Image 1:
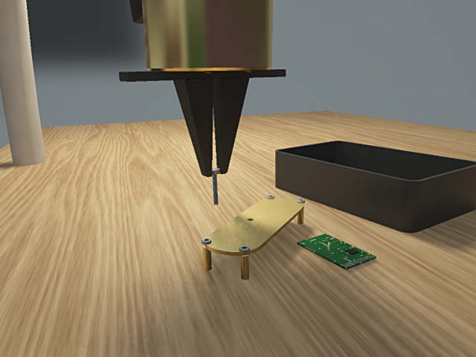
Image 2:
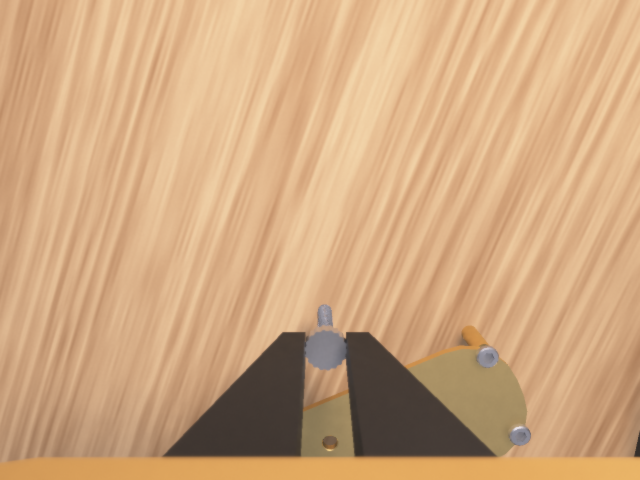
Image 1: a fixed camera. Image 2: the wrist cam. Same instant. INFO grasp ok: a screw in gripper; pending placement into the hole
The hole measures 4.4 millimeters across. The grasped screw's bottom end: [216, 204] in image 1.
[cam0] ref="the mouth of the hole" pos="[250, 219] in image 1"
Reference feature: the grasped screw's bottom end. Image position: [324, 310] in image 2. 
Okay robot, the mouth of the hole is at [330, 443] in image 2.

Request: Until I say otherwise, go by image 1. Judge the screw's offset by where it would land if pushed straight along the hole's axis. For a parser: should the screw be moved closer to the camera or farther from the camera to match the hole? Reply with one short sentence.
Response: It should be moved closer to the camera.

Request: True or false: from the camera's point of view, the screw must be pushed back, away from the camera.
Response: False

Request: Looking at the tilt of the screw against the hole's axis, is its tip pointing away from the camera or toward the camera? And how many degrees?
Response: toward, 1 degree

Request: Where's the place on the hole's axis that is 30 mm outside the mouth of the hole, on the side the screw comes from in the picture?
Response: [249, 179]

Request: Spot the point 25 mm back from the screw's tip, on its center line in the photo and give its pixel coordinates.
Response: [214, 173]

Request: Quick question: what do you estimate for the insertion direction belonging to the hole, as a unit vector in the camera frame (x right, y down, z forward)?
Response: [0.03, 0.97, 0.25]

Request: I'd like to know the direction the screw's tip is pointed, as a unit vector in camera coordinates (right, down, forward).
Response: [0.04, 0.97, 0.24]

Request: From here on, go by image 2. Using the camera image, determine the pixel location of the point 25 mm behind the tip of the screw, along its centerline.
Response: [325, 344]

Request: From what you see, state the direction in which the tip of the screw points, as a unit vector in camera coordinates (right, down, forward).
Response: [0.00, -0.18, 0.98]

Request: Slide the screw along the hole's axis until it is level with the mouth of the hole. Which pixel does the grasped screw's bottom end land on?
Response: [324, 309]

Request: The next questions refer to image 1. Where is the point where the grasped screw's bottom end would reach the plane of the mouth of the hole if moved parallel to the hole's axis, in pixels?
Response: [216, 206]
